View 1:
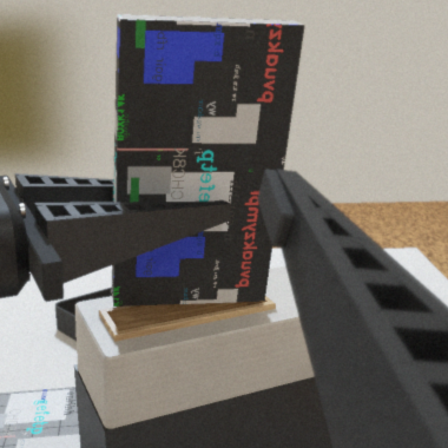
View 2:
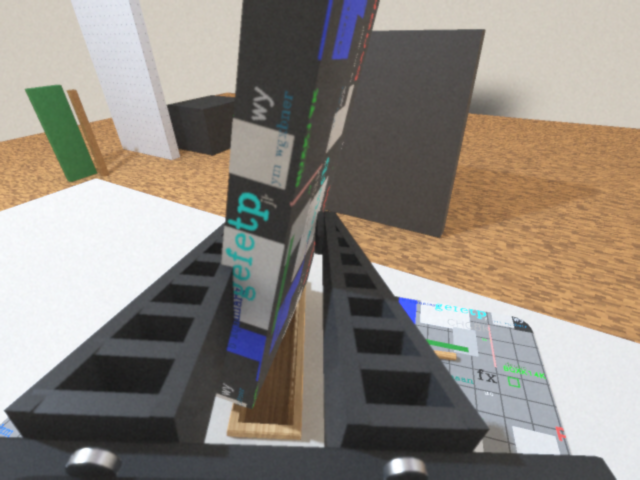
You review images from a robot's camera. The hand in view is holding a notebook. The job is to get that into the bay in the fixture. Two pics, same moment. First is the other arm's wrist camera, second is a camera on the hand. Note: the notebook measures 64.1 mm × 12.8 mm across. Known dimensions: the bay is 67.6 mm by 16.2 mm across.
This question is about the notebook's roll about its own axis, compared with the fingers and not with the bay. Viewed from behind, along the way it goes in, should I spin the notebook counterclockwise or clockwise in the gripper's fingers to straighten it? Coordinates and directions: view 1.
counterclockwise

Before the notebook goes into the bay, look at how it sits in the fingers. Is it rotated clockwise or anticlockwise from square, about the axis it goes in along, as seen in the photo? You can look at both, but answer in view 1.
It's rotated clockwise from square.

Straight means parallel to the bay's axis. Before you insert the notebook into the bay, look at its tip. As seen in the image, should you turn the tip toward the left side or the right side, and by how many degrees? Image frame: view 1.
The right side, 2 degrees

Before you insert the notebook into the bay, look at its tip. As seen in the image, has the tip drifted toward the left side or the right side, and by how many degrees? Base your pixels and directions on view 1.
The left side, 2 degrees

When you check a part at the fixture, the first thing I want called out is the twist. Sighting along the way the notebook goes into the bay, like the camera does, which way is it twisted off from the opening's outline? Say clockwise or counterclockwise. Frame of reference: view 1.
clockwise

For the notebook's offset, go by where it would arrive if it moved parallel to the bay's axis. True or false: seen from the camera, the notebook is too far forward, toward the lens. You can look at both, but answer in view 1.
False

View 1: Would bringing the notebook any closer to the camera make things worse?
No

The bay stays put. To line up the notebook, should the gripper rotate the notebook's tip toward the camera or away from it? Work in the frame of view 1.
Rotate the tip 3° toward the camera.

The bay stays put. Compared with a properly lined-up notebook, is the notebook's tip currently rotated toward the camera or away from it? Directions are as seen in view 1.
The tip is rotated 3° away from the camera.
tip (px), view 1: (187, 295)
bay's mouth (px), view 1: (188, 306)
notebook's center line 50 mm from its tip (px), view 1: (196, 186)
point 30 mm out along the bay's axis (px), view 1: (191, 241)
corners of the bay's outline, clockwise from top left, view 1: (106, 311), (248, 285), (267, 301), (118, 331)
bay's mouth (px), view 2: (276, 334)
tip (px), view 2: (269, 325)
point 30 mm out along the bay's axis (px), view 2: (283, 272)
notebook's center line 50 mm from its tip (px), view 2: (293, 208)
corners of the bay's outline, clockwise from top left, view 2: (265, 275), (300, 279), (293, 425), (237, 422)
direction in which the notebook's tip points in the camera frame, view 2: [-0.22, 0.82, 0.52]
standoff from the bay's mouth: 3.5 mm
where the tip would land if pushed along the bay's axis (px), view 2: (269, 332)
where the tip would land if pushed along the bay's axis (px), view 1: (187, 302)

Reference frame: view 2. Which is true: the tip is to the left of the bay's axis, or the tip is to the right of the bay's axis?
left
